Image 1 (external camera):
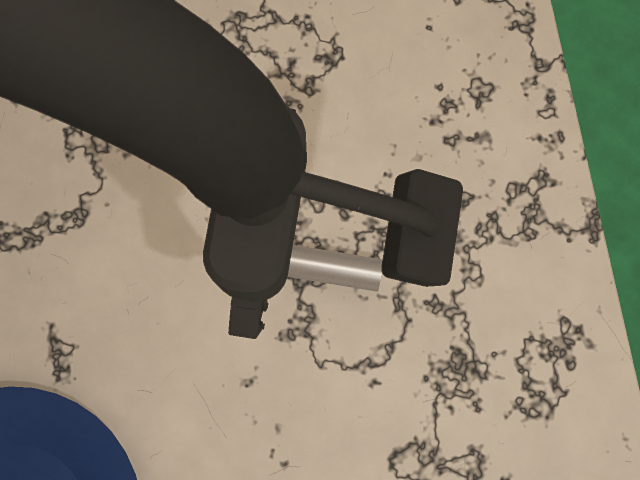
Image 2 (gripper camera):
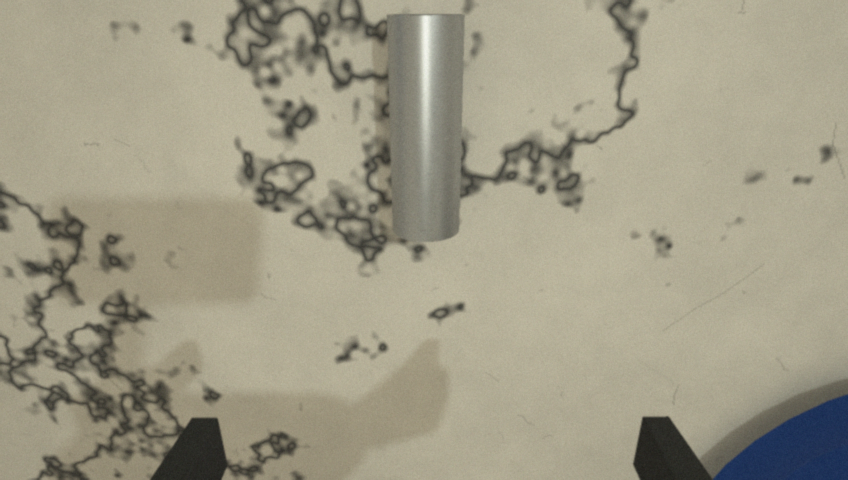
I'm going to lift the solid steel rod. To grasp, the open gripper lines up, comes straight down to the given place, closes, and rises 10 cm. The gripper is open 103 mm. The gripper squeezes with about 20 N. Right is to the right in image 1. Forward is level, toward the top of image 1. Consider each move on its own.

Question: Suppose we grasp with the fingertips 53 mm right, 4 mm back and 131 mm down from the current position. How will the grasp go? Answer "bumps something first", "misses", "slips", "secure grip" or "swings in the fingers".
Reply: secure grip

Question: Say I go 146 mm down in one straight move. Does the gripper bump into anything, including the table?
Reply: Yes.

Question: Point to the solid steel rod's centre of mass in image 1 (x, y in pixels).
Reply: (332, 267)
